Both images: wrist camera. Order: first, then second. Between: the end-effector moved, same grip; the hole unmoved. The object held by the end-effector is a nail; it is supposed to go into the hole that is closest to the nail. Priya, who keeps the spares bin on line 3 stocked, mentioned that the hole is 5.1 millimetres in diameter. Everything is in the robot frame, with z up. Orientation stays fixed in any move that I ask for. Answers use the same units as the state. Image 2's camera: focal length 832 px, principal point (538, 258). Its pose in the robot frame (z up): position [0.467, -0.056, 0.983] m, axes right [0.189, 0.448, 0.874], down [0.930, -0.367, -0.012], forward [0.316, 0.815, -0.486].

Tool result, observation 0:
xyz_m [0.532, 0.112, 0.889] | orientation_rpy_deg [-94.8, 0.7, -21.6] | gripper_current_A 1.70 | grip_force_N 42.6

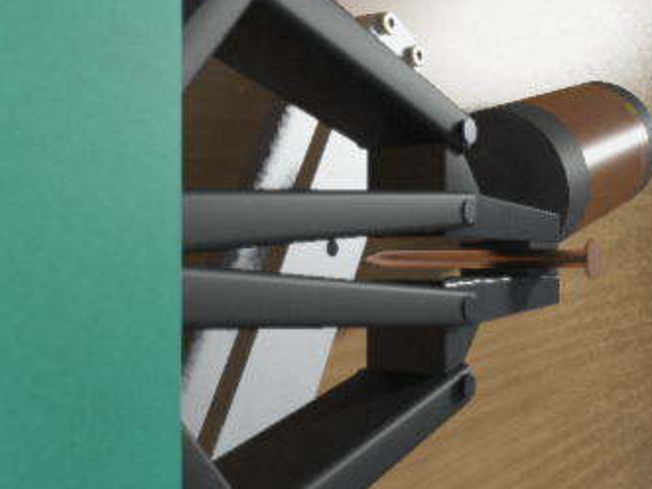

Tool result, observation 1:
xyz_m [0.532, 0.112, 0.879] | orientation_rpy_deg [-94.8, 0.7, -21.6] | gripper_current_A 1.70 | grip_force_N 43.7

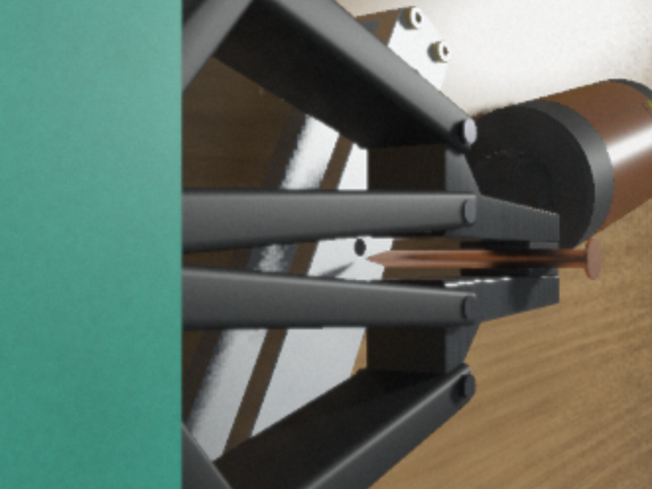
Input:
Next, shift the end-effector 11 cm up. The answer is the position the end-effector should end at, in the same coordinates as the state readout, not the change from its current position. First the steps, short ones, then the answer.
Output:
Now at [0.532, 0.112, 0.879]
Move by [0.000, 0.000, 0.110]
x: 0.532 + 0.000 = 0.532
y: 0.112 + 0.000 = 0.112
z: 0.879 + 0.110 = 0.989
Answer: [0.532, 0.112, 0.989]
